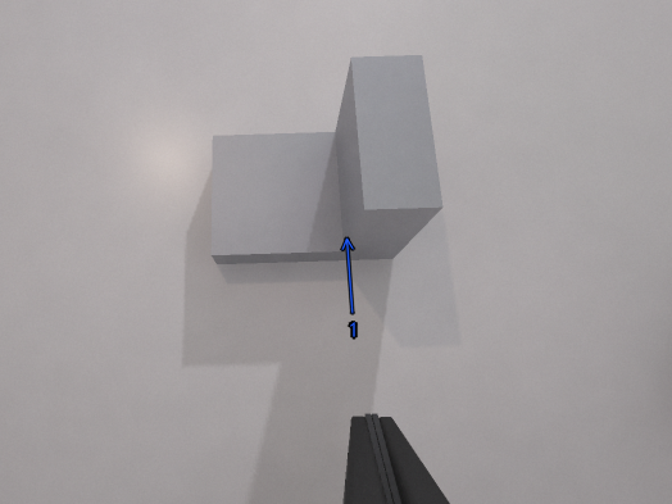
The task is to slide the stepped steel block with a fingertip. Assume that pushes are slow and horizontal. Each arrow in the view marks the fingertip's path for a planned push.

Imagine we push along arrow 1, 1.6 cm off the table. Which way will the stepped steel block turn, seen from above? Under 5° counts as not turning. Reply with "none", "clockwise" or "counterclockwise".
none
